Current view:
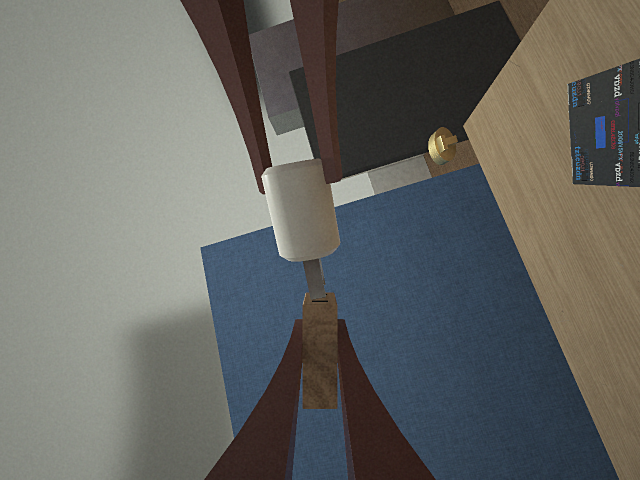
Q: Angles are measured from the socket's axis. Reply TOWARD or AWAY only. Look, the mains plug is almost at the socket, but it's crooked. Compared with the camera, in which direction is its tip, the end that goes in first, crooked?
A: AWAY

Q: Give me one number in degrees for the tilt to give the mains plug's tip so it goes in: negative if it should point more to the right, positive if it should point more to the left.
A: +10°

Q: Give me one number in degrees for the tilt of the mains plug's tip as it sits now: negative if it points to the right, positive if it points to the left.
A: -10°

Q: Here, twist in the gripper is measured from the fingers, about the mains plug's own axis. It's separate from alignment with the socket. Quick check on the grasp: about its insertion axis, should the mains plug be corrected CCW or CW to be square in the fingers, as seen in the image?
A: CW

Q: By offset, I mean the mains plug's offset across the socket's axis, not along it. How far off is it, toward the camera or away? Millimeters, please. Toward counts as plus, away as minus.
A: +3.1 mm

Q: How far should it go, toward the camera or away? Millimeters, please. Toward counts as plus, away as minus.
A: -3.1 mm

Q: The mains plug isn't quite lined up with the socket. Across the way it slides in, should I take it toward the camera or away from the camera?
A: away
